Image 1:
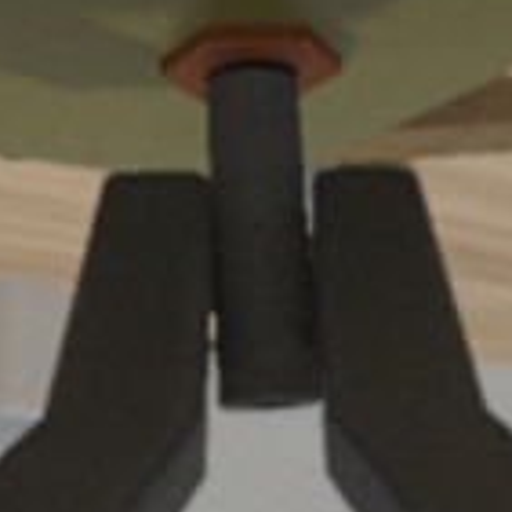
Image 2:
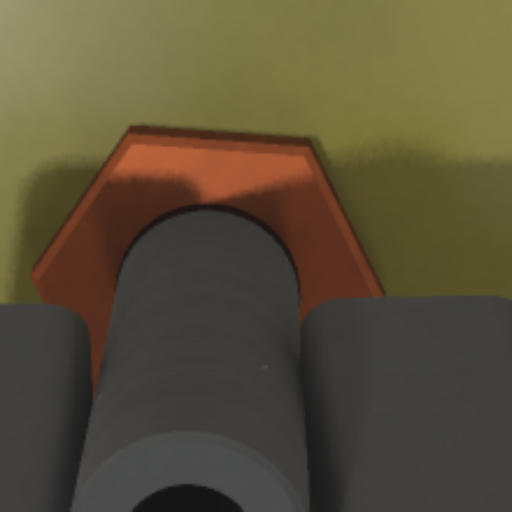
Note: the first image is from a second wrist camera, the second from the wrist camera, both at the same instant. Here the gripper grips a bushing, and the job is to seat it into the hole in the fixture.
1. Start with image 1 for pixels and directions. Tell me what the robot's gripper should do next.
It's lined up and straight, so slide it straight in.
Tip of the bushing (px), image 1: [252, 87]
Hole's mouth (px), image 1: [251, 77]
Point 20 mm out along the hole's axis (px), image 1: [263, 285]
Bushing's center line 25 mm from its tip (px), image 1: [266, 356]
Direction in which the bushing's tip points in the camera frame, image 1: [-0.05, -0.90, 0.43]
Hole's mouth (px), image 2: [207, 292]
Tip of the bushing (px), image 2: [207, 298]
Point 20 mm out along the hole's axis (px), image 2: [194, 445]
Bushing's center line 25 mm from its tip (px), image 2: [191, 505]
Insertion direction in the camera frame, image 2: [0.04, -0.18, 0.98]
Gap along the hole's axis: 1.1 mm
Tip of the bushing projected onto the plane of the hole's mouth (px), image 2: [208, 291]
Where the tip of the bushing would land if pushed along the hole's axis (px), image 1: [251, 77]
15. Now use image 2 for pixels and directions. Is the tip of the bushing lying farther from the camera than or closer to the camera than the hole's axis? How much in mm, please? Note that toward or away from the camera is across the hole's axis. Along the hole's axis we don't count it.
Closer, 0.1 mm
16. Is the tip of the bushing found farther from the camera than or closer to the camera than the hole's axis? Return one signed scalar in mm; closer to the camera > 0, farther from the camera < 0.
0.1
